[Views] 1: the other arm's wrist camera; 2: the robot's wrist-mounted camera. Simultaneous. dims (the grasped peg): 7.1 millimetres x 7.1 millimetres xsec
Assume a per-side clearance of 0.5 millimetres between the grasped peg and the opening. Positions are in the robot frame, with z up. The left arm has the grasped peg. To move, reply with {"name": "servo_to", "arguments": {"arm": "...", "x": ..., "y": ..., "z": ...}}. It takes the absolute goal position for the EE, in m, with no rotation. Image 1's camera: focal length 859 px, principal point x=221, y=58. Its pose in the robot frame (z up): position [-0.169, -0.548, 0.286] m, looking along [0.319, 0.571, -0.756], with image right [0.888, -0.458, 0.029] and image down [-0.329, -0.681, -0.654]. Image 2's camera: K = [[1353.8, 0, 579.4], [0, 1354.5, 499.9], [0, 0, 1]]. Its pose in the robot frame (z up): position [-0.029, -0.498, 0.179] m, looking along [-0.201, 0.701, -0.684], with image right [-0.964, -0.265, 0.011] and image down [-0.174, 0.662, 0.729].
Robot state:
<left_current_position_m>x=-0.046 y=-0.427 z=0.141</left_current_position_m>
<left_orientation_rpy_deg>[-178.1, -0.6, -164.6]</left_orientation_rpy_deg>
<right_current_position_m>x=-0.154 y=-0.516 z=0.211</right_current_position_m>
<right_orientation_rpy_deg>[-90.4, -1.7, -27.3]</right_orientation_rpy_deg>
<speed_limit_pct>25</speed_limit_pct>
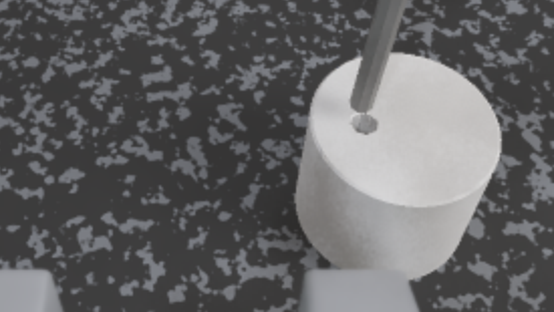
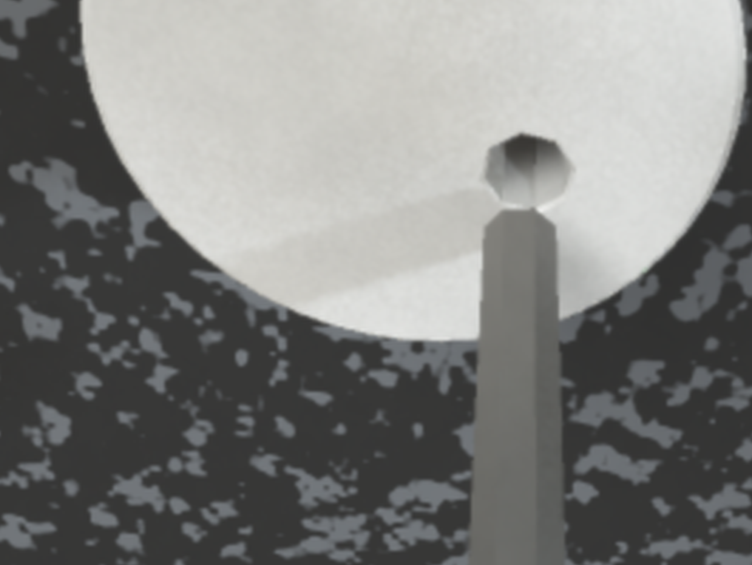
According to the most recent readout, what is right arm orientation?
[-90.4, -1.7, -27.3]

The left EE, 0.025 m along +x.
{"name": "servo_to", "arguments": {"arm": "left", "x": -0.021, "y": -0.427, "z": 0.141}}
